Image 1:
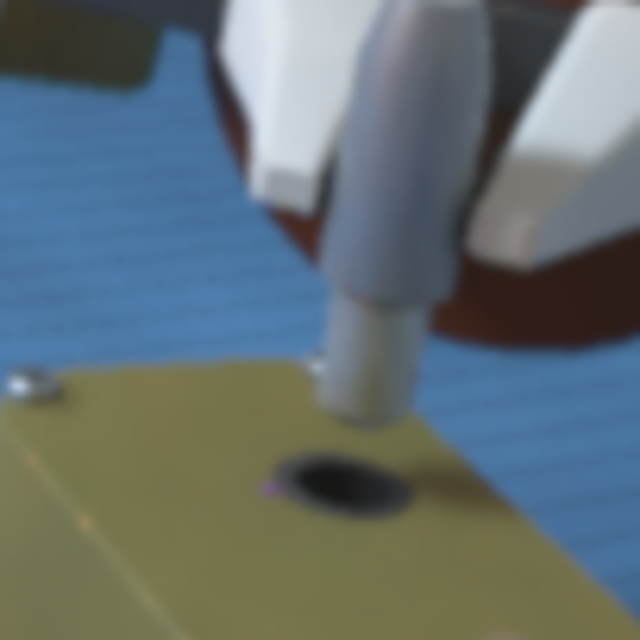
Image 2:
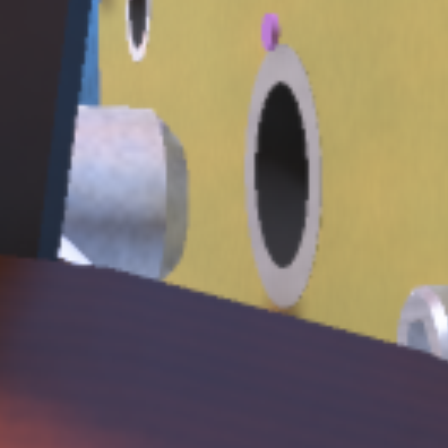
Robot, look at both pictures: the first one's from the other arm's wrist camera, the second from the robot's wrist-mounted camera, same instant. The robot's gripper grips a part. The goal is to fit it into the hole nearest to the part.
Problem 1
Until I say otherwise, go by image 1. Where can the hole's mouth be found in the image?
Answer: (343, 486)

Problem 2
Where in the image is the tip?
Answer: (361, 413)

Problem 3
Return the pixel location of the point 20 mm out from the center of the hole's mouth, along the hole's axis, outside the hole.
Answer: (380, 287)

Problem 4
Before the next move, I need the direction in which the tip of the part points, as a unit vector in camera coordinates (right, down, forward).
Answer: [-0.17, 0.97, 0.16]

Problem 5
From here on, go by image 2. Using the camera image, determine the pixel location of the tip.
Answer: (174, 201)

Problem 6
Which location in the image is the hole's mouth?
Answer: (281, 174)

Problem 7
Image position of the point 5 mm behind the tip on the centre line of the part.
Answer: (78, 197)

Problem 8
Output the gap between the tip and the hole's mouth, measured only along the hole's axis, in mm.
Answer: 6.3 mm

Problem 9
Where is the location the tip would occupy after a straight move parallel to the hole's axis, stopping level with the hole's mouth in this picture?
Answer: (294, 204)

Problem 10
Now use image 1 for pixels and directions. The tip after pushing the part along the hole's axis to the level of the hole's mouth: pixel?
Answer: (350, 474)

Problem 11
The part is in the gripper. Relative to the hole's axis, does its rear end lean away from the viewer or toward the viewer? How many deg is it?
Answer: Toward, 1°

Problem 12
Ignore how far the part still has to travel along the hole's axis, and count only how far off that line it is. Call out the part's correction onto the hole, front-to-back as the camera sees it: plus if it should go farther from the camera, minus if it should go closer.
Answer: -2.7 mm

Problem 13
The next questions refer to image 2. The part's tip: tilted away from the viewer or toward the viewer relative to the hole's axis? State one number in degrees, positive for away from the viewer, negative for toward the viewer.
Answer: -1
